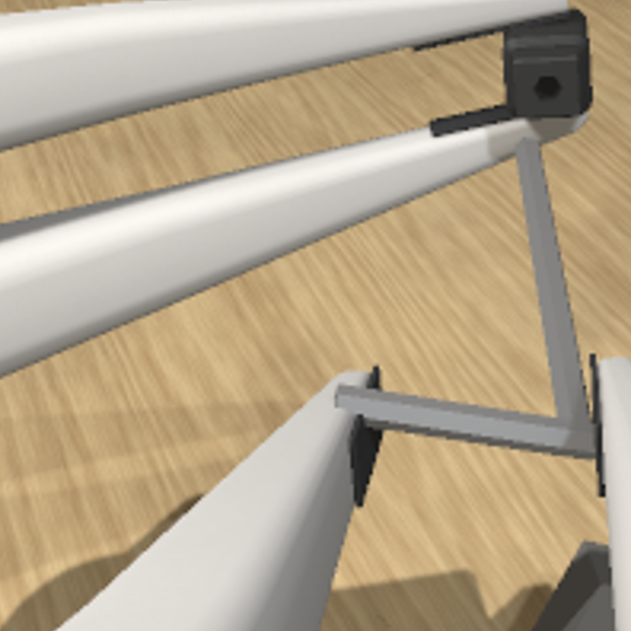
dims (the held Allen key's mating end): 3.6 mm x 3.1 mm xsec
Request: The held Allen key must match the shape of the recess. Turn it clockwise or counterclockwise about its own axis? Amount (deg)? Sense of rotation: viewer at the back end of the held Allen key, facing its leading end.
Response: Unclear from this view: somewhere between 2.0° counterclockwise and 30.0° counterclockwise. I'd look again from closer, or from another side.
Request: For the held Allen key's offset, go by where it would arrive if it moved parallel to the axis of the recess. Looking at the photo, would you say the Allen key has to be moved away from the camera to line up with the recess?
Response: No
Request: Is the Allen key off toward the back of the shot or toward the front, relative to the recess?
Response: Toward the back
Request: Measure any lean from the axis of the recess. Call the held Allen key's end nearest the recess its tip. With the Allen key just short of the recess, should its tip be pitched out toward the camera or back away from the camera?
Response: Back away from the camera
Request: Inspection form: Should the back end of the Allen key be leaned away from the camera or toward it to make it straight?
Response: The back end should be leaned 7.0° toward the camera.
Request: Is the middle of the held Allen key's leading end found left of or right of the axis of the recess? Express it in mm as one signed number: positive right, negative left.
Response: -2.6
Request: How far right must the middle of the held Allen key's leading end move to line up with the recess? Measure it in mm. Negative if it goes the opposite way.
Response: 2.6
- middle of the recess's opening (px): (547, 89)
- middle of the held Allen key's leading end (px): (527, 148)
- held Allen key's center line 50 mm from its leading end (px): (561, 344)
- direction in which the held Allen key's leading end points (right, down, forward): [-0.08, -0.52, 0.85]
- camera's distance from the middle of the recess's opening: 21.8 cm
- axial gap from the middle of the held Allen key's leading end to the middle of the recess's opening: 1.8 mm
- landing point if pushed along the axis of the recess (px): (527, 144)
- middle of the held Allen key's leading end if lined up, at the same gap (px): (547, 92)
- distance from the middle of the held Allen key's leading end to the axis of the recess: 8.1 mm
